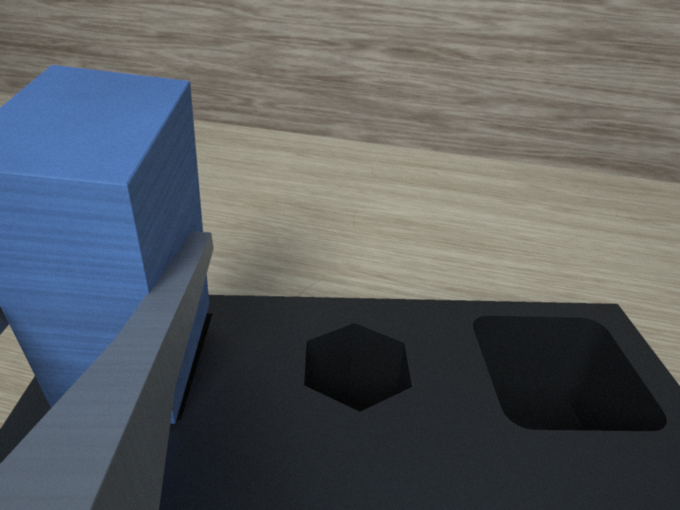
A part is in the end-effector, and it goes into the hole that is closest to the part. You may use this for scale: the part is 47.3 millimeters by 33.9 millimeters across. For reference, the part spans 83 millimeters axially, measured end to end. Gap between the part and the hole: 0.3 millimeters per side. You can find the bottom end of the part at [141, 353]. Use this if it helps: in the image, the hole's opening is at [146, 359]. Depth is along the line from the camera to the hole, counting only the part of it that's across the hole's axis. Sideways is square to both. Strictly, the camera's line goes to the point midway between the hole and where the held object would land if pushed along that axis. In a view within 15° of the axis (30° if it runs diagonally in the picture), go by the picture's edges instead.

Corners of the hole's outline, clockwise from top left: [119, 311], [212, 313], [181, 420], [61, 418]
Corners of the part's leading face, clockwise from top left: [113, 296], [209, 304], [175, 424], [55, 415]
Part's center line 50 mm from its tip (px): [112, 235]
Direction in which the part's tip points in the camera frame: [-0.12, 0.74, 0.66]
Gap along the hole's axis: 5.3 mm
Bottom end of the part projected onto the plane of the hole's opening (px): [144, 365]
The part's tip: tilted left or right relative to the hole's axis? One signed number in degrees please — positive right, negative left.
0
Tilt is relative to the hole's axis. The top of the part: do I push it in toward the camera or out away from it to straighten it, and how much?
Out away from the camera, 9 degrees
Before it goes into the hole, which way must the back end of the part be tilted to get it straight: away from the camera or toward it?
The back end must be tilted 9° away from the camera.
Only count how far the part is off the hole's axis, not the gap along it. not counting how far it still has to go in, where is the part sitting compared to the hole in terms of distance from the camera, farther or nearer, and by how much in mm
nearer, 2.3 mm
